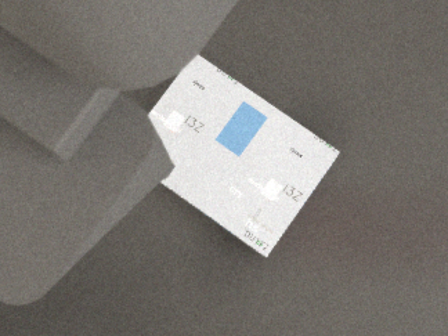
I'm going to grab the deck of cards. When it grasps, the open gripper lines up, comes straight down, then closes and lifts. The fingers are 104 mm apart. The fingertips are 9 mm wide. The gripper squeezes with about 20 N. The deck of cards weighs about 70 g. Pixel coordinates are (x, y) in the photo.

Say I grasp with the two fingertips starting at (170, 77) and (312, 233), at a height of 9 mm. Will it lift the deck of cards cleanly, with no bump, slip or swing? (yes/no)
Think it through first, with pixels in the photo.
Way in: clear.
The fingers overlap it by 8 mm from their tips.
Width at the pads: 88 mm
Once gripped, the pads press on it about 10° from head-on.
Weight: about 70 g
Center of mass: (230, 155), 4 mm horizontally from the middle of where it's gripped
The pads can hold that.
Answer: yes
